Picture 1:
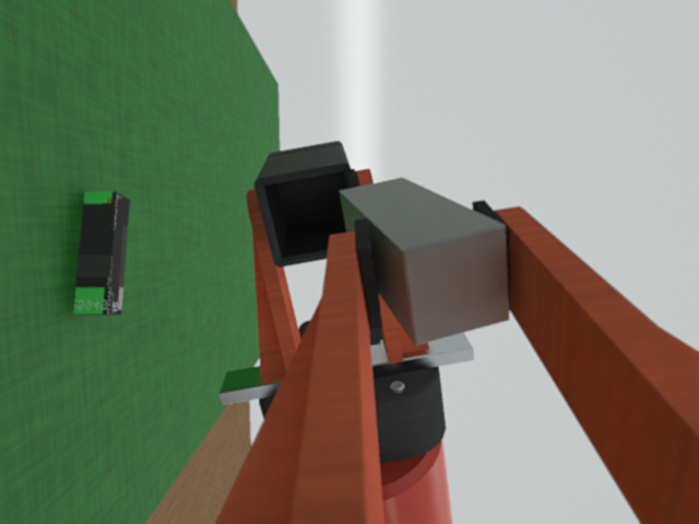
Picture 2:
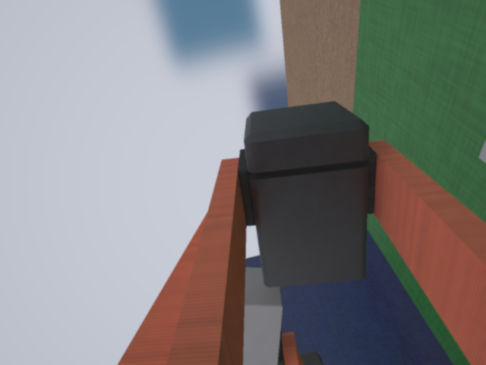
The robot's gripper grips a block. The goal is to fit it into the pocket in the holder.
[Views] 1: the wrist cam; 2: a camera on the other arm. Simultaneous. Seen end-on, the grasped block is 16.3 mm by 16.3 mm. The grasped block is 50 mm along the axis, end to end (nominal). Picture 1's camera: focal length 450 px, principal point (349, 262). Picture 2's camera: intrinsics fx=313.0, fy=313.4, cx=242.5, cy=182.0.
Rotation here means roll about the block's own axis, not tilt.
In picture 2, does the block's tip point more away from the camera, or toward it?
toward
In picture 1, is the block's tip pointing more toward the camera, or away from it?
away
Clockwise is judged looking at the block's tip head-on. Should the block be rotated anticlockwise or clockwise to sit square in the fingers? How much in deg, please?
1° anticlockwise
